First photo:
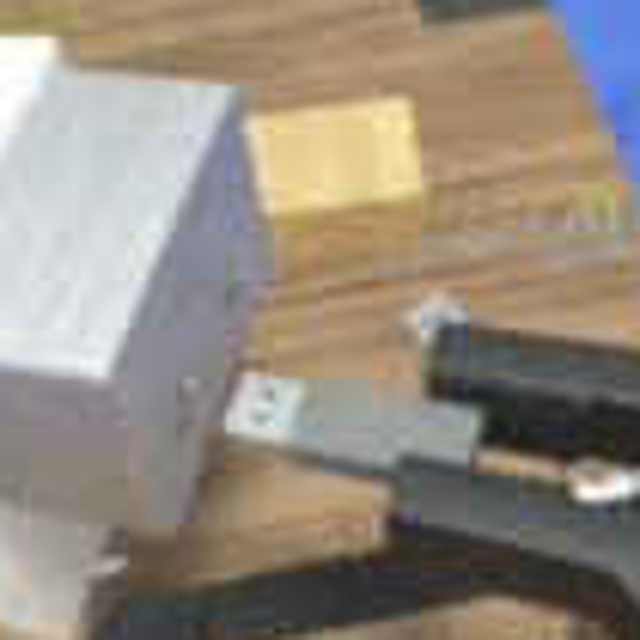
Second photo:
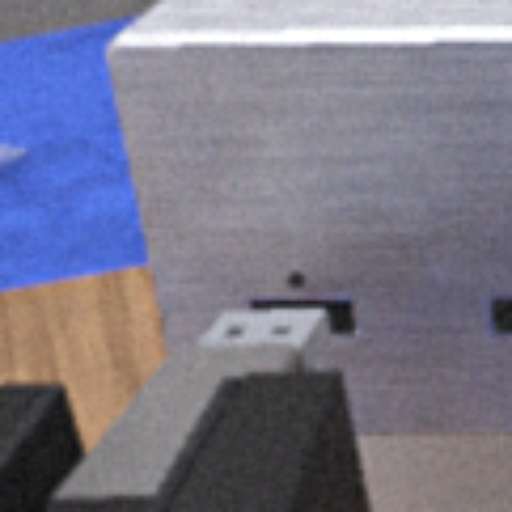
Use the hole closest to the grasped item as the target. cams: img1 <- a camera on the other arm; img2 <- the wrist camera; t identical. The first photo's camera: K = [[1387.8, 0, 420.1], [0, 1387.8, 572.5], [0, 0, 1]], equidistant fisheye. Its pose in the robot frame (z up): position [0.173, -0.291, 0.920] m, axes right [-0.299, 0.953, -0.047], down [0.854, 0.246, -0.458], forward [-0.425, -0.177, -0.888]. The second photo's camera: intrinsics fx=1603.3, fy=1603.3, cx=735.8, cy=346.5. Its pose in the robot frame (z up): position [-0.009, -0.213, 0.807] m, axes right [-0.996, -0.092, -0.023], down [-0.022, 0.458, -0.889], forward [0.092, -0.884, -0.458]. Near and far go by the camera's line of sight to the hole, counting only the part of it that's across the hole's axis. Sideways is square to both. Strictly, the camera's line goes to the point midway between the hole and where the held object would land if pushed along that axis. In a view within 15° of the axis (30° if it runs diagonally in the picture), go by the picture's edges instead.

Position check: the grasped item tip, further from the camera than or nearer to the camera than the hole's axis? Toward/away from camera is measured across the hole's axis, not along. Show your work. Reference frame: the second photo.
The second photo: tip at [278, 326], hole at [303, 318]
The first photo: tip at [234, 406], hole at [186, 410]
Let g be the gap along the axis, d the offset away from the second photo's camera, and s the offset to the right in the second photo
s ≈ -2.0 mm
In the second photo it looks 2.2 mm out along the axis: 0.51 g + 0.86 d + 0.01 s = 2.2
In the first photo it looks 8.1 mm out along the axis: 0.94 g + 0.13 d + 0.3 s = 8.1
Solving: g = 9.7 mm, d = -3.2 mm
Answer: Nearer

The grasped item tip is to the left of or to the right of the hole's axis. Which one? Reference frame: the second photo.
Left
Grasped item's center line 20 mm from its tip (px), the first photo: [346, 429]
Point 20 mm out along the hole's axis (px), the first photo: [295, 429]
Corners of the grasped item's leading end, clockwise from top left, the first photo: [244, 370], [248, 384], [225, 442], [220, 429]
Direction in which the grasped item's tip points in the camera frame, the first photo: [-0.96, -0.22, 0.16]
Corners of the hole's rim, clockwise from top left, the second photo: [249, 301], [351, 299], [357, 335], [255, 336]
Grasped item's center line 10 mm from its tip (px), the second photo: [249, 368]
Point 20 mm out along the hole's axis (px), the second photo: [255, 400]
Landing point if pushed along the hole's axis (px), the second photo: [300, 290]
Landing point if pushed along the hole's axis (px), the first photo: [182, 398]
